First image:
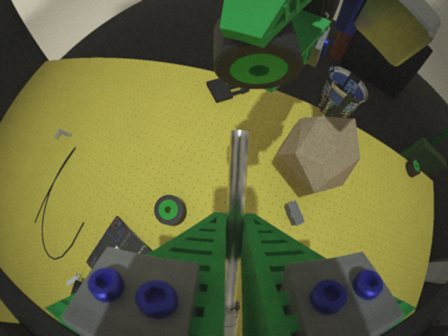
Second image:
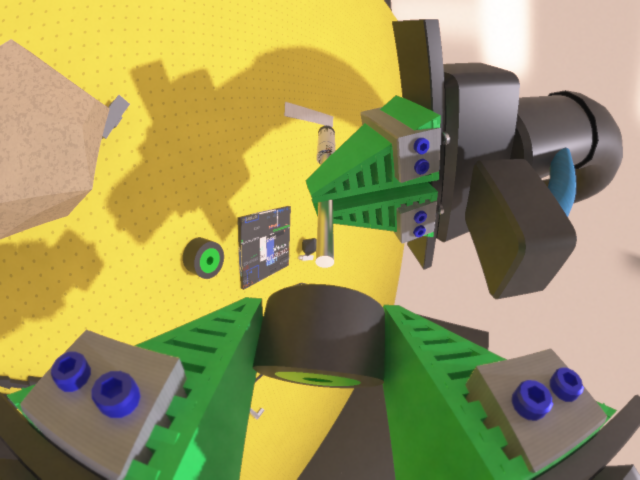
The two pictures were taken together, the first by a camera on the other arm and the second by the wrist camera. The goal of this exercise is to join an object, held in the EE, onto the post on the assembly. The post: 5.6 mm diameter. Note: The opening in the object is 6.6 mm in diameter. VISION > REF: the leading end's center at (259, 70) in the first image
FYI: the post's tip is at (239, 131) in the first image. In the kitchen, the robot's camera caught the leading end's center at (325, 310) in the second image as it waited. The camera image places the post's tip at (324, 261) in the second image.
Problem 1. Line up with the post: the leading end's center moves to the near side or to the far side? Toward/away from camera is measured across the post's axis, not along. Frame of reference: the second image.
Far side
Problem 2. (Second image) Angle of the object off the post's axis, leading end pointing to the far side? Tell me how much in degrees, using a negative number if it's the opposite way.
-5
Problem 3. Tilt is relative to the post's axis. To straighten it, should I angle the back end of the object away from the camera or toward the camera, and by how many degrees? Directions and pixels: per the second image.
Toward the camera, 5 degrees
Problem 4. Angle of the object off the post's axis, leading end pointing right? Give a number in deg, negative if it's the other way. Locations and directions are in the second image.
+5
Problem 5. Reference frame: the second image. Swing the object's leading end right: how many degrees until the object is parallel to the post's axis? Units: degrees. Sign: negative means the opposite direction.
-5
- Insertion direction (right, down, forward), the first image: [-0.05, 1.00, 0.07]
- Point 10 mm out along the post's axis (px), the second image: (324, 290)
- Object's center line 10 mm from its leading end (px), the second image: (320, 351)
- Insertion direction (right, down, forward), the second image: [0.02, -0.72, 0.69]
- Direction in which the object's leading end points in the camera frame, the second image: [0.11, -0.77, 0.62]
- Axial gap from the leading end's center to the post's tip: 19.3 mm
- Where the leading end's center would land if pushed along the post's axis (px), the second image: (326, 249)
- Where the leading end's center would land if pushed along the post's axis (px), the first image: (258, 131)
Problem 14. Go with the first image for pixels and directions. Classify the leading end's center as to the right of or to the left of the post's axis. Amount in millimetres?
5.4 mm right
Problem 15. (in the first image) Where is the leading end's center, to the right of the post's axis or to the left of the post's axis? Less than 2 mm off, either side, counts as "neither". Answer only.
Right
